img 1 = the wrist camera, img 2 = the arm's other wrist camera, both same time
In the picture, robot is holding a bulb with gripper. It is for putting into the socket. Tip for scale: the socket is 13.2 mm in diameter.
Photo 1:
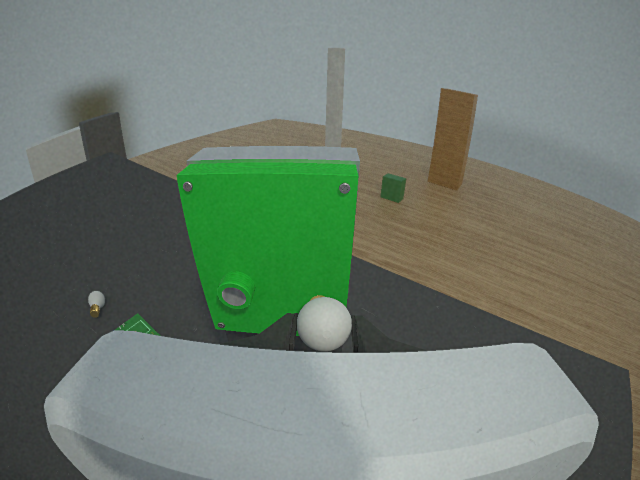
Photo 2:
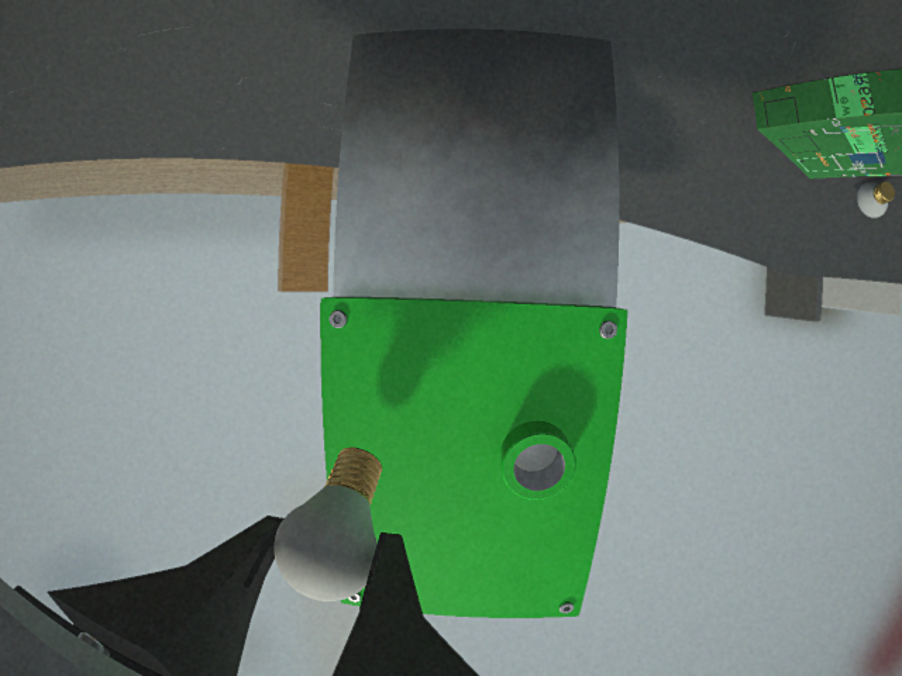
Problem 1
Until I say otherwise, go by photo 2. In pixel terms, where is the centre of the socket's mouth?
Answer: [539, 468]

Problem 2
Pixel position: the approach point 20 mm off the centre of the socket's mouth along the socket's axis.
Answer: [551, 507]

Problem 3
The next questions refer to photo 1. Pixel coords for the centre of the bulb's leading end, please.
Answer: [319, 306]

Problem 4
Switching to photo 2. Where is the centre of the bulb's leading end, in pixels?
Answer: [361, 461]

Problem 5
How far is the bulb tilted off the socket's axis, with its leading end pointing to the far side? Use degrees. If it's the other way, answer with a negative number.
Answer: -29.1

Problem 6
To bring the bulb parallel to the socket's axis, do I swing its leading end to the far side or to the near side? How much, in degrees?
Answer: 29.1° to the far side

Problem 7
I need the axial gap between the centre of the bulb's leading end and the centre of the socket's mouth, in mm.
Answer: 2.8

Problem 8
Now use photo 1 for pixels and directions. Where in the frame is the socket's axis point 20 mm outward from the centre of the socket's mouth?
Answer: [223, 325]

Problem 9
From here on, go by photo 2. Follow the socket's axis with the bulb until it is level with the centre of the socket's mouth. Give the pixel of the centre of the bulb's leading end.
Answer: [363, 456]

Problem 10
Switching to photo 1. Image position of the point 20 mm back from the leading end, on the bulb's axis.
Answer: [323, 319]

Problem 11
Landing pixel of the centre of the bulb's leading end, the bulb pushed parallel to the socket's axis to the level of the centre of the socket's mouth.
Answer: [319, 302]

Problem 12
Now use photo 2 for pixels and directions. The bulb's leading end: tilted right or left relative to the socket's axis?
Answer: right

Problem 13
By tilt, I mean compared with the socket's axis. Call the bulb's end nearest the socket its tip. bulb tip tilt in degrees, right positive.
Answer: 2.3

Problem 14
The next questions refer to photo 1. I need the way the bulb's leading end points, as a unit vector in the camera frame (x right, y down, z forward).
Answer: [-0.09, -0.07, 0.99]

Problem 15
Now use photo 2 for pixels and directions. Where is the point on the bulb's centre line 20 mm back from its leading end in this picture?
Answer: [334, 528]

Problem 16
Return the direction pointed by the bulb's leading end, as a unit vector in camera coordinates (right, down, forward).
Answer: [0.16, -0.58, 0.80]

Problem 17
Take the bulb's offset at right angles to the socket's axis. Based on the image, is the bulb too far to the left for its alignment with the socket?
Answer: Yes

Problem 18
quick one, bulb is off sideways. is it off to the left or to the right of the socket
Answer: to the left

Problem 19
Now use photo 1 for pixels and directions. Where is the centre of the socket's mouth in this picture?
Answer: [233, 296]

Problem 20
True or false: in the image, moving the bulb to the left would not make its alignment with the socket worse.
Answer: True

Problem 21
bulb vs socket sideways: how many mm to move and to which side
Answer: 43.8 mm, left
